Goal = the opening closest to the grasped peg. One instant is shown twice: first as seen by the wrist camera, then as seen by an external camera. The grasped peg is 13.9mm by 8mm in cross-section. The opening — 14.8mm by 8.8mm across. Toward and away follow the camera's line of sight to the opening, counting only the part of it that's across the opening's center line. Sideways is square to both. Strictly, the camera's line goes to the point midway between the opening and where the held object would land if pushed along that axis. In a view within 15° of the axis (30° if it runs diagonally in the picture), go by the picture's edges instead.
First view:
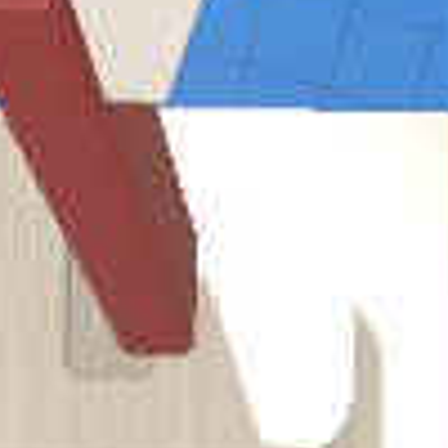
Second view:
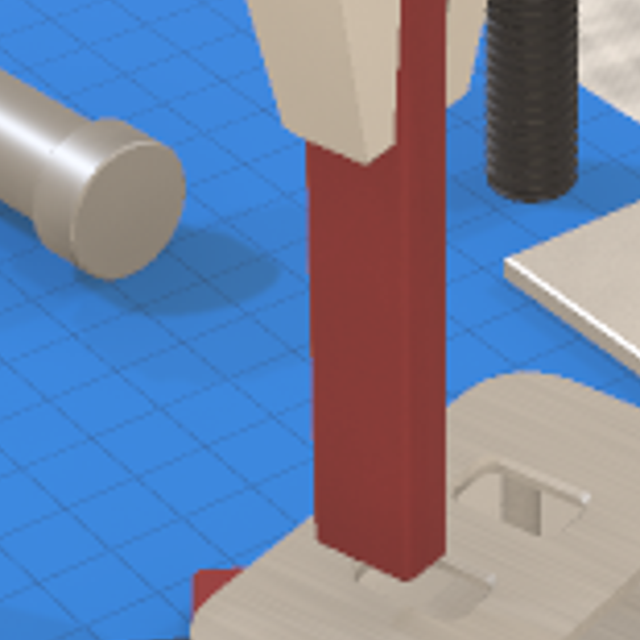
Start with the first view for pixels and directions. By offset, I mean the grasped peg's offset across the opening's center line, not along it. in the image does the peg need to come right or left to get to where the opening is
left

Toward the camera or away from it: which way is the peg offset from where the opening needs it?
Toward

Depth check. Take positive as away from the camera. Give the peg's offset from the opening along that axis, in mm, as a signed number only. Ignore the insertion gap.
-3

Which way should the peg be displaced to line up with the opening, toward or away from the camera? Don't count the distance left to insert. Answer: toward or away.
away
